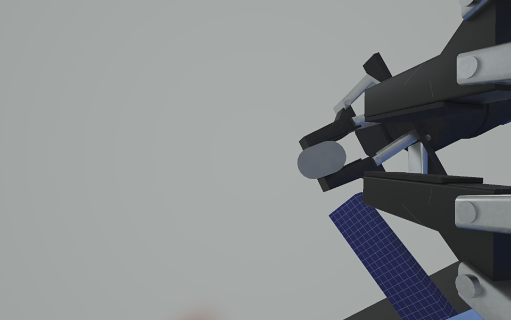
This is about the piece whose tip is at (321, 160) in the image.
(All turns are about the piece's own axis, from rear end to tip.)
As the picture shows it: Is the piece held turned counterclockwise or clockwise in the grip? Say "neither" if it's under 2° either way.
Clockwise
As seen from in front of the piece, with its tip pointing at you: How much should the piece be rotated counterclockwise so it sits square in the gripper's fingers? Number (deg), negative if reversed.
5
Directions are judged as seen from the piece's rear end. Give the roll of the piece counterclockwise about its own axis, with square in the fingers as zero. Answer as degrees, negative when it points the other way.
5
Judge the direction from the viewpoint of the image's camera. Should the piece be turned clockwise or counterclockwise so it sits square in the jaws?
Counterclockwise
